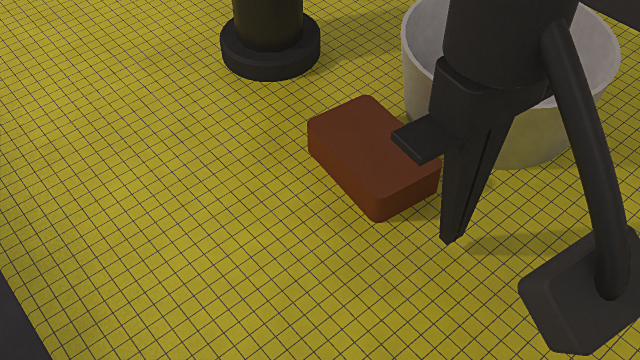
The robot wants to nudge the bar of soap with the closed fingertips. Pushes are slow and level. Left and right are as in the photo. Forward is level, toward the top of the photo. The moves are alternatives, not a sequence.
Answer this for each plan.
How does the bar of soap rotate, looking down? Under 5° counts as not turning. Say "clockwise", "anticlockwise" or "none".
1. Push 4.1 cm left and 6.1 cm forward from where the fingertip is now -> none
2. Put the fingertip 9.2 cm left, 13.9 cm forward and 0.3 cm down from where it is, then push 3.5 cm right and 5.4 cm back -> none
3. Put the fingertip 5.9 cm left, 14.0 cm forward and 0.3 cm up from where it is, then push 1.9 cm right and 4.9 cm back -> clockwise
